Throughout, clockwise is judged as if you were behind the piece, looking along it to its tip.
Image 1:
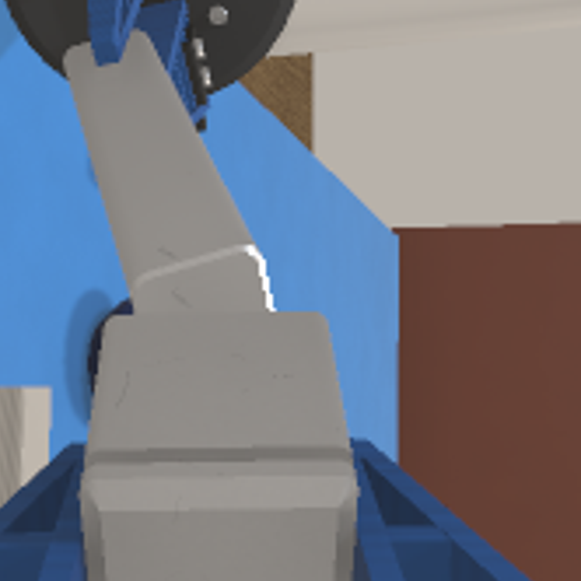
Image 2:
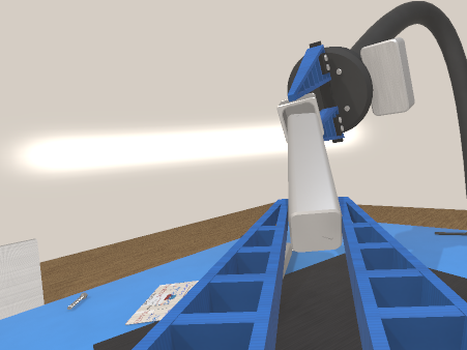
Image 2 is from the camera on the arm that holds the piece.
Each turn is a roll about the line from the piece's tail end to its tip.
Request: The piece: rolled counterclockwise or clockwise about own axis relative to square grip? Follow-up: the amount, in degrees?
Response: 1 degree counterclockwise
